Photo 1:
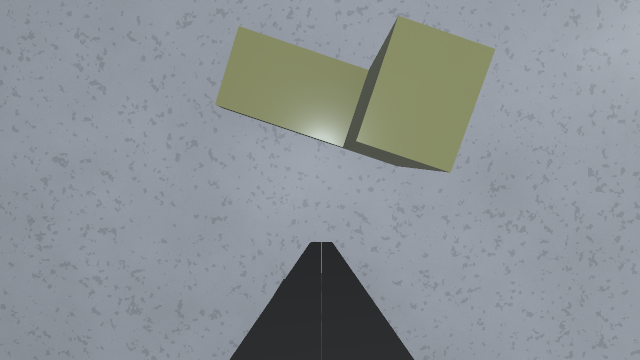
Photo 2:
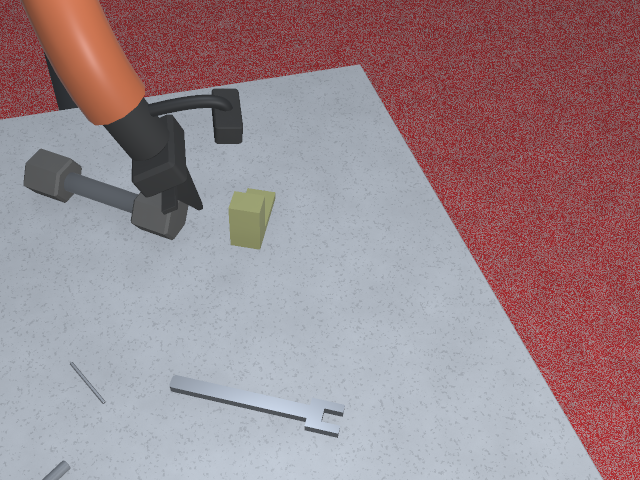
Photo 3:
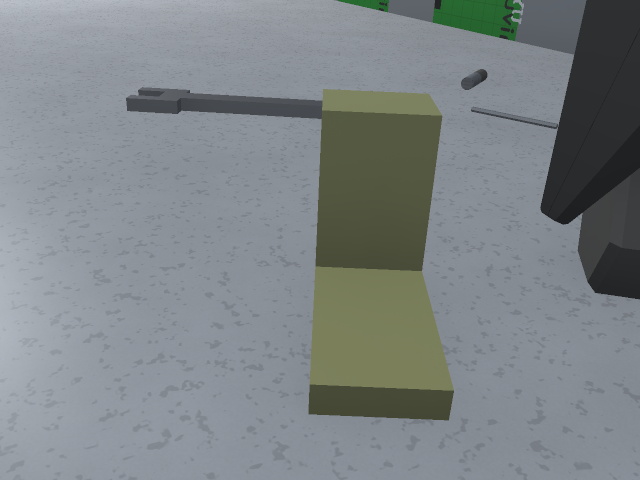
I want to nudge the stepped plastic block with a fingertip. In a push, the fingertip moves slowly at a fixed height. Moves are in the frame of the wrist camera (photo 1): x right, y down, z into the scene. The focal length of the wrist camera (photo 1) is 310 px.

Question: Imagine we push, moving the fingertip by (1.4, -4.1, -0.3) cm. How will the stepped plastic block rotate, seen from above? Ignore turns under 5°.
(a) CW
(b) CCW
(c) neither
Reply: c
